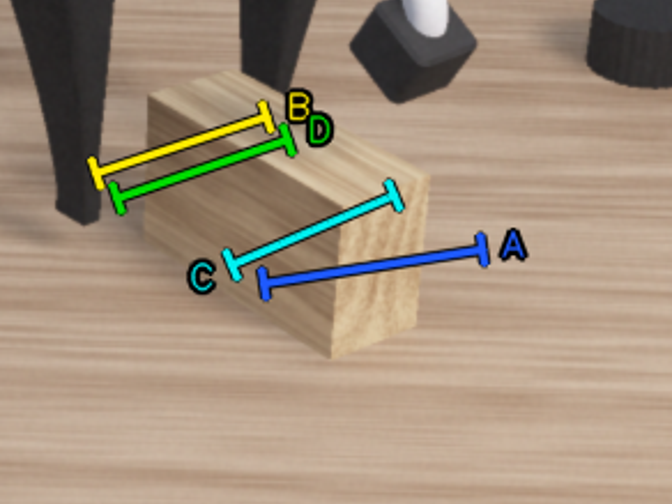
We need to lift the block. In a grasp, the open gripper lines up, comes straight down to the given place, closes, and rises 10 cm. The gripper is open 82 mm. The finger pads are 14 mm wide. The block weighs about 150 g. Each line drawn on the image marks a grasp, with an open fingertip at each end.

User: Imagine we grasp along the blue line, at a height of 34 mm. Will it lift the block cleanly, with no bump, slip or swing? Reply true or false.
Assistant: false
